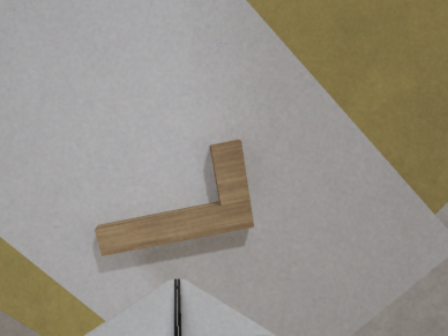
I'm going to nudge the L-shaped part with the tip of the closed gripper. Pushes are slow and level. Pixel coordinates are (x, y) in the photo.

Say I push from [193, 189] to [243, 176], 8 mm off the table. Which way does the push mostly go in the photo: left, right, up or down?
right

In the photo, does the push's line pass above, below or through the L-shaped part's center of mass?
Above it

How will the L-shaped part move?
It slides, and turns clockwise by about 10° (seen from above).
